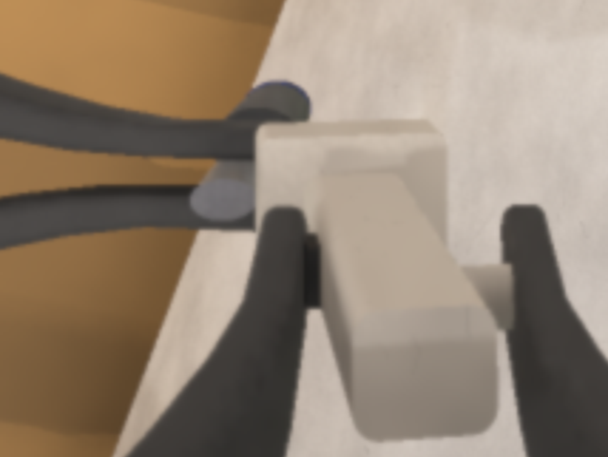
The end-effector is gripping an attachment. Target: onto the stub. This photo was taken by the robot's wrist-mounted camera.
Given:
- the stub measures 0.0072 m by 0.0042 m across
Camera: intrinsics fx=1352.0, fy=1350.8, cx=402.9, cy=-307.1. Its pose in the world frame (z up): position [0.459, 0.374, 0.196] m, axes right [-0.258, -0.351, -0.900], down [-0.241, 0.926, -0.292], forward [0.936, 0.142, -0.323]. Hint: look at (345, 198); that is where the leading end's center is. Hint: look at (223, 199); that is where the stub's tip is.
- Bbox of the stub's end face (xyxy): [190, 179, 256, 220]
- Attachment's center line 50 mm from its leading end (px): (421, 364)
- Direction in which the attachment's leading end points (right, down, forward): [-0.15, 0.13, 0.98]
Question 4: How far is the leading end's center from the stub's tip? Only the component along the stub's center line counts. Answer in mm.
Hard to tell from nearly end-on: about 0 to 16 mm. A look from the side would help.
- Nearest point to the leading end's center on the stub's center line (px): (222, 202)
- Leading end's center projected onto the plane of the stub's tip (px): (345, 195)
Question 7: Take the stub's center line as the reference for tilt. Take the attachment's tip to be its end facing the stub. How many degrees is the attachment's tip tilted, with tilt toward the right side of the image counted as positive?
-6°
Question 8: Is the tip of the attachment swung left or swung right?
It's swung left.
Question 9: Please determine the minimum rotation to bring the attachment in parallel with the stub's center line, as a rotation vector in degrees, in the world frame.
[-1, 7, 4]
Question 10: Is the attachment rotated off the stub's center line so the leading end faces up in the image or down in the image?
Up
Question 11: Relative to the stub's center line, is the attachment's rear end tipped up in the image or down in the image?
Down
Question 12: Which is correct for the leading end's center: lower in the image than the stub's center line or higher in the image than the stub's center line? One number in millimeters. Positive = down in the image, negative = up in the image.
-0.3
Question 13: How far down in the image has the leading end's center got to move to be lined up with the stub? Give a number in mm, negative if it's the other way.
0.3
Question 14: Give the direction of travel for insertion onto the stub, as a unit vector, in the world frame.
[0.87, 0.36, -0.34]
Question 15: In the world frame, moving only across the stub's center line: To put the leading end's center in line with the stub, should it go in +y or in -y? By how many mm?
+y, 4.6 mm
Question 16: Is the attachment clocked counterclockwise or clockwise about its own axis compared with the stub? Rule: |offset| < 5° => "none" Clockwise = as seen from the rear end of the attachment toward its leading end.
none
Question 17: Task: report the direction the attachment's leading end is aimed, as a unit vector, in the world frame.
[0.92, 0.31, -0.22]
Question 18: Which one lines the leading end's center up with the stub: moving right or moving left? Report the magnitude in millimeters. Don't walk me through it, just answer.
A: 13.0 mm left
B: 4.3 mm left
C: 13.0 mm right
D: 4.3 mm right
A
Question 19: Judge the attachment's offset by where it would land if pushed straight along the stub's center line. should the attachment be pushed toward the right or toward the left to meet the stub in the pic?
toward the left
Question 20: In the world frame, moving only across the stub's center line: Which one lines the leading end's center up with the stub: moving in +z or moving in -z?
+z
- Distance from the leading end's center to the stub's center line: 13.0 mm
